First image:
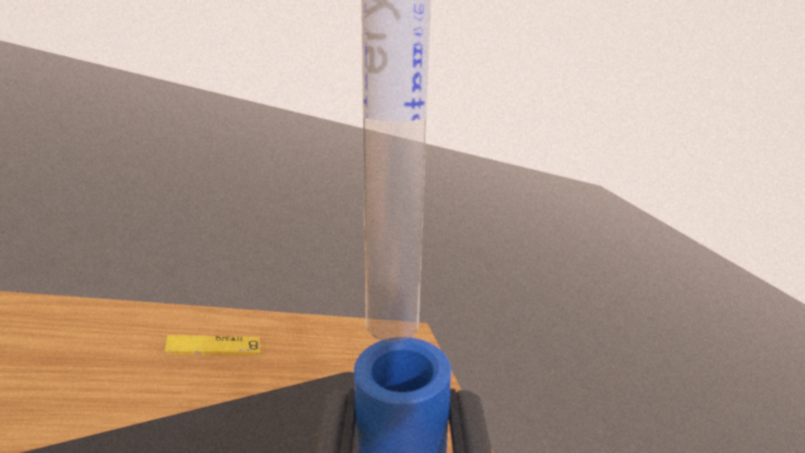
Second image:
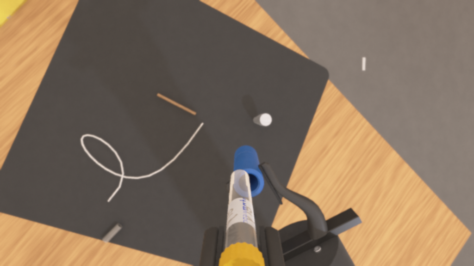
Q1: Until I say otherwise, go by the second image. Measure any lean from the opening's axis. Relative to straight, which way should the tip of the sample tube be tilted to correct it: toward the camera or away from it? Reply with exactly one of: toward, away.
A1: toward
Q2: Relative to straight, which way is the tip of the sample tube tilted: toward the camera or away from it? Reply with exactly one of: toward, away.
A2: away
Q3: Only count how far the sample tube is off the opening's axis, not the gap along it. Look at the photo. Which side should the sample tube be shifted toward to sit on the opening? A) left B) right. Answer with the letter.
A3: B
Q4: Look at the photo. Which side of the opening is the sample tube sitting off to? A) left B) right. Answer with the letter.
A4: A
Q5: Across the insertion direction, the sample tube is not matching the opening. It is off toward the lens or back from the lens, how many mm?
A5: Toward the lens, 6 mm.
